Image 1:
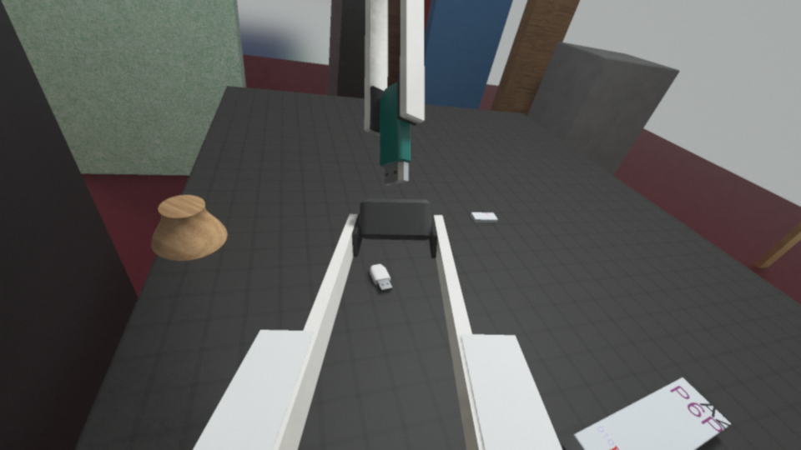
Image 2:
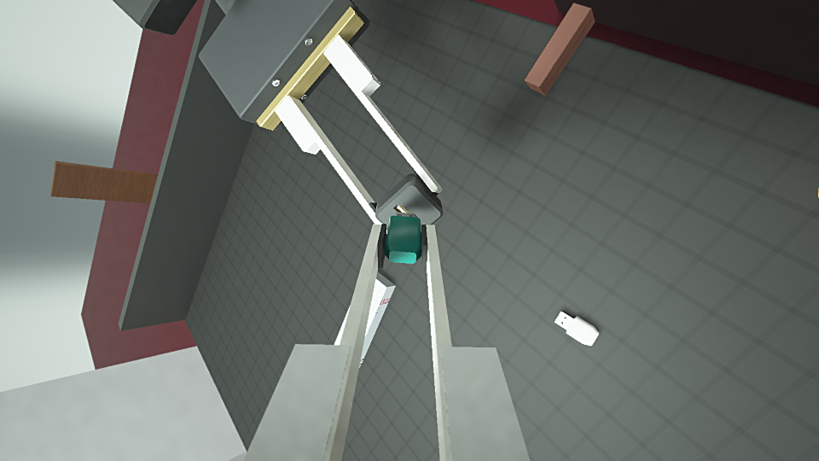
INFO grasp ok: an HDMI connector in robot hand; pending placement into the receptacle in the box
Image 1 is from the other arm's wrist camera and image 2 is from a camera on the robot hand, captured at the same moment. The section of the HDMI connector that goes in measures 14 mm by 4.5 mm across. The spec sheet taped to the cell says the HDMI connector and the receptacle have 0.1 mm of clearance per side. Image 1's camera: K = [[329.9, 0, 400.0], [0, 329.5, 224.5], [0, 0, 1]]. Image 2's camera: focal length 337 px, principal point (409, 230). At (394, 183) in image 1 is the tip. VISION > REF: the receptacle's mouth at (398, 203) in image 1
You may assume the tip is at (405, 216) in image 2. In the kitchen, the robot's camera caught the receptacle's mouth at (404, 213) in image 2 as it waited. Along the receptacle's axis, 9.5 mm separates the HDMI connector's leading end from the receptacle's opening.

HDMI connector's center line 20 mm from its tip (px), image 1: (394, 141)
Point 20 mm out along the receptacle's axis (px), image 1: (399, 162)
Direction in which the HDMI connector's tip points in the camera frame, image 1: [0.00, 1.00, -0.08]
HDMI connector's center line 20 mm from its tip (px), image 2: (404, 231)
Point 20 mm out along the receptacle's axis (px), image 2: (404, 229)
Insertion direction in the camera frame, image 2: [-0.01, -0.45, 0.89]
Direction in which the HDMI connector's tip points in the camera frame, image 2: [0.01, -0.41, 0.91]
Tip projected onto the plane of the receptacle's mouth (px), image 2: (405, 209)
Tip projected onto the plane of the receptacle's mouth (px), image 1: (394, 202)
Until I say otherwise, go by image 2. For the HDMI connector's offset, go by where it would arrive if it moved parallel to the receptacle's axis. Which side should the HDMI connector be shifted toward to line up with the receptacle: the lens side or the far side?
the far side
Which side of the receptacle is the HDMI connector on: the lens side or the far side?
the lens side
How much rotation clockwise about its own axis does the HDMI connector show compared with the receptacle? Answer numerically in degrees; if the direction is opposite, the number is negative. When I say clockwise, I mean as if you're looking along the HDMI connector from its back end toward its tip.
-42
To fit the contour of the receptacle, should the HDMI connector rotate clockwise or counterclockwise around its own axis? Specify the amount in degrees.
42° clockwise
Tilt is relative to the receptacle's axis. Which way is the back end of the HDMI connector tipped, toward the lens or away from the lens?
Toward the lens
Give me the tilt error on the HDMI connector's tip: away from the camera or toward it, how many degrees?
Away from the camera, 3°
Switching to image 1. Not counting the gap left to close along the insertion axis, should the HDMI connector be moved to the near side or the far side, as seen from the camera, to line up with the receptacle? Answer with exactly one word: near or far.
far
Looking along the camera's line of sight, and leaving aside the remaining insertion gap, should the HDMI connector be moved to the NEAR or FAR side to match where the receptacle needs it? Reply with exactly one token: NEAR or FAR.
FAR
